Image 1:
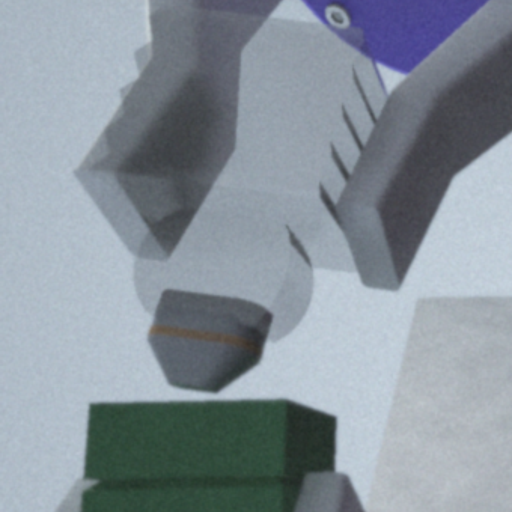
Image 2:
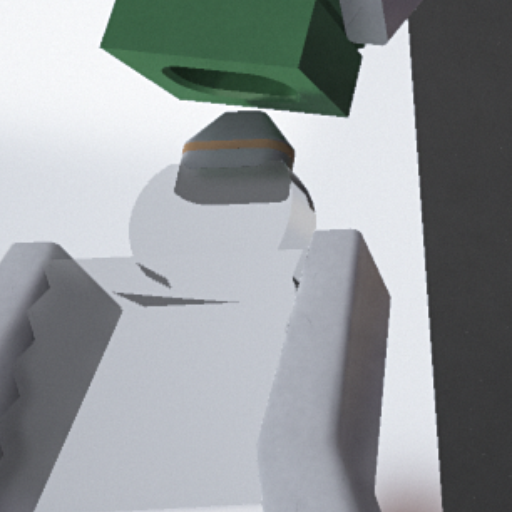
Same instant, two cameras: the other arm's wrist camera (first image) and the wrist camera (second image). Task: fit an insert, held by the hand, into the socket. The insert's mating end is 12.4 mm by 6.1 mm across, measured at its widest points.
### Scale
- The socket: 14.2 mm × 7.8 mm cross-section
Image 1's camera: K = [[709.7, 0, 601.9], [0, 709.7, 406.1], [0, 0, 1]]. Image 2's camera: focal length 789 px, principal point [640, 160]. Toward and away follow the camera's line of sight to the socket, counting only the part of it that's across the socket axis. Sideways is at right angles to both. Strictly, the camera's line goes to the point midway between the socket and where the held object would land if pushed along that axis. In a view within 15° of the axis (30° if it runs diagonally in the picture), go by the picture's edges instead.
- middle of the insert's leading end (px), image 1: [192, 388]
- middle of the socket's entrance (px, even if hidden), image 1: [224, 410]
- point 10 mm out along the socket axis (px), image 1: [228, 330]
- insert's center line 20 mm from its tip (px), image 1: [240, 235]
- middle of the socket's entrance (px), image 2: [233, 85]
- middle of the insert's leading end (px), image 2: [246, 115]
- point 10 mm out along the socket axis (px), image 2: [210, 166]
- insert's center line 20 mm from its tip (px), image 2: [218, 270]
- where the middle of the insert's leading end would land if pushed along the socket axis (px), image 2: [250, 102]
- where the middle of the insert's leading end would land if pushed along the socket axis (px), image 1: [191, 403]

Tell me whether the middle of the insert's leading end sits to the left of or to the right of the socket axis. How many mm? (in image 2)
2 mm right

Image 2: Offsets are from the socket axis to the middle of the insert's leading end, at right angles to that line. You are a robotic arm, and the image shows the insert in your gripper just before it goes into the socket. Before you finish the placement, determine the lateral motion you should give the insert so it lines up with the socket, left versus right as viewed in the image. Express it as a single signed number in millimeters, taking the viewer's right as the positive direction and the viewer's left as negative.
-2 mm

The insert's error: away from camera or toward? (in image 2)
Away from the camera.

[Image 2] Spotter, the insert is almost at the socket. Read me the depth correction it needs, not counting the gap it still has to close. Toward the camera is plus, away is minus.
+5 mm

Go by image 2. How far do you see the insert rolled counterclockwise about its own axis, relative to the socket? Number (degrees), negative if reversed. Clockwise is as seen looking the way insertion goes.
0

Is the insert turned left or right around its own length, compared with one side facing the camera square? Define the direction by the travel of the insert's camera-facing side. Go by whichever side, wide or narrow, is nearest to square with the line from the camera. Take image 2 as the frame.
left

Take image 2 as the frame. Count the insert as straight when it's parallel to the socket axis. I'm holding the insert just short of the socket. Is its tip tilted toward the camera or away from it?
Away from the camera.

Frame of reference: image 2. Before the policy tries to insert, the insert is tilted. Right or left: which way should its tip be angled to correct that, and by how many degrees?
Right, 4 degrees

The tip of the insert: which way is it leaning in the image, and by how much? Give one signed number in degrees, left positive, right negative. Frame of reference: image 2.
4°
